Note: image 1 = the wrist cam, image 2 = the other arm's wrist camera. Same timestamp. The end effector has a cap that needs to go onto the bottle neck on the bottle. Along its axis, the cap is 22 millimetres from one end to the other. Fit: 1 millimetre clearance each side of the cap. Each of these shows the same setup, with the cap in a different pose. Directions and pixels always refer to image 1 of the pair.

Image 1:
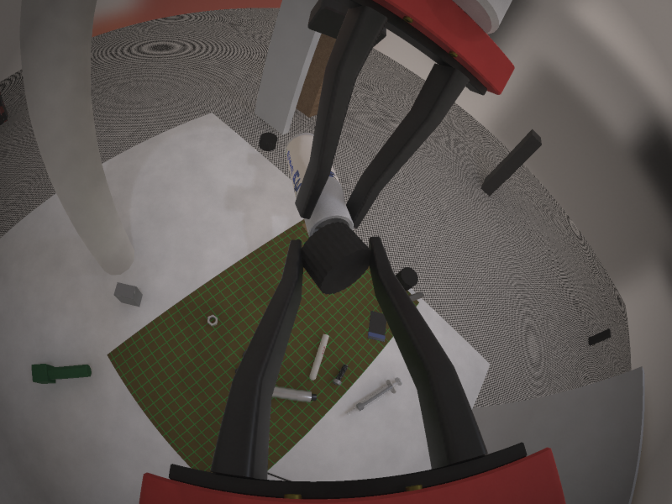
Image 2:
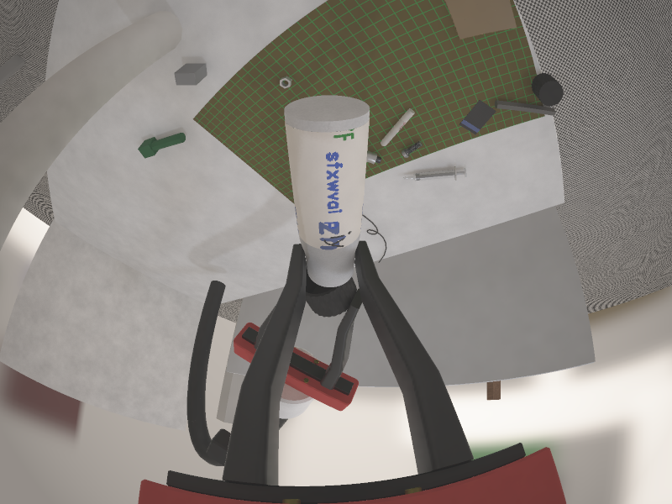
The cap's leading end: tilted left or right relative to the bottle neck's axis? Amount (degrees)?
19° left

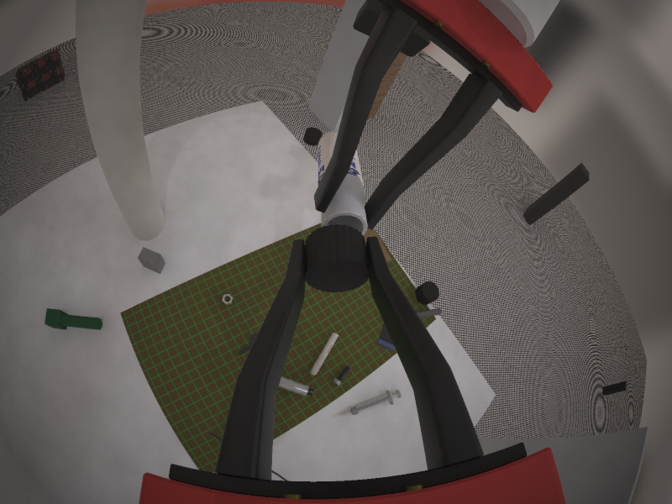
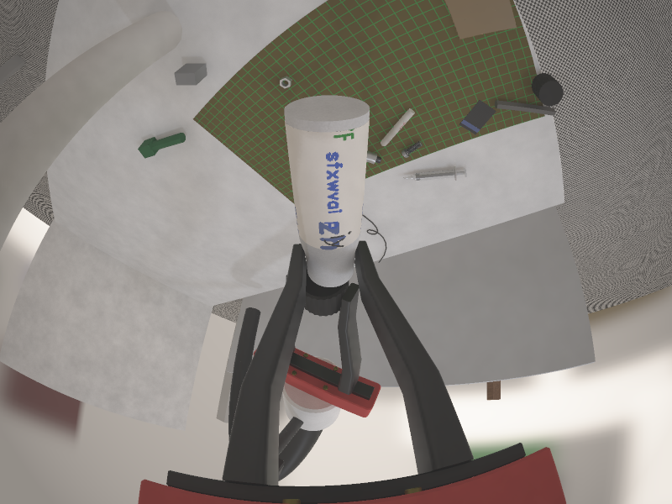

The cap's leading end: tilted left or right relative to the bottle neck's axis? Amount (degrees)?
0°

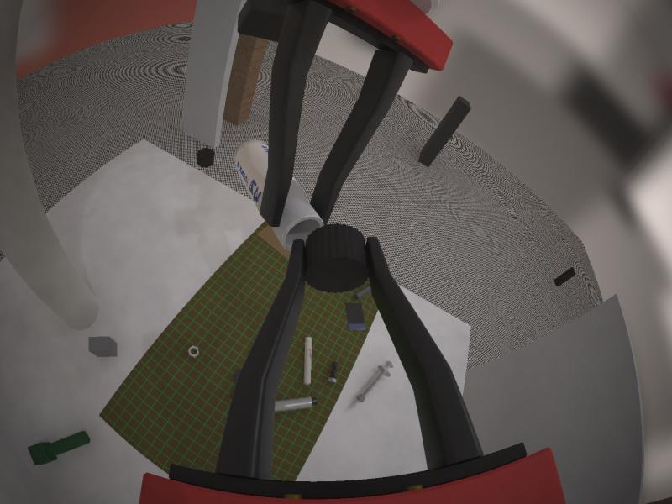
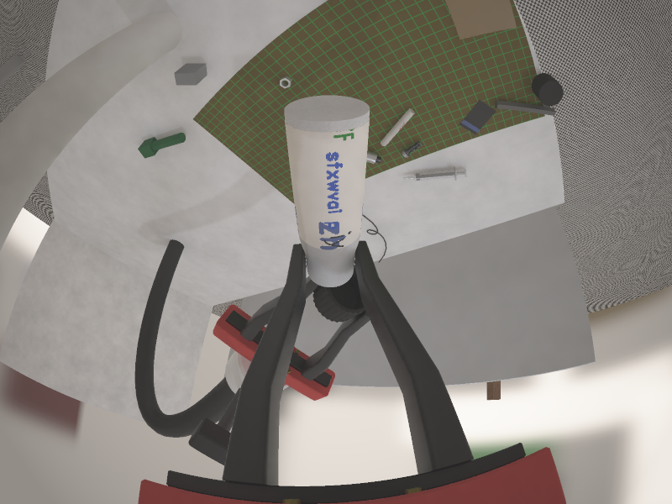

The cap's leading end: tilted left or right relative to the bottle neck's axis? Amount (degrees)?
26° right
